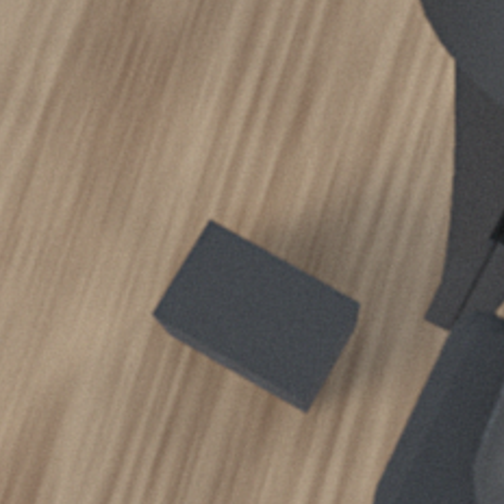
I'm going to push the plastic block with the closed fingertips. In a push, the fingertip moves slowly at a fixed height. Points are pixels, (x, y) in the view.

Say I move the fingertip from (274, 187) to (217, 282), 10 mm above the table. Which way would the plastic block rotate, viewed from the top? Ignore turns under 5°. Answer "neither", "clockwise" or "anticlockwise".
anticlockwise
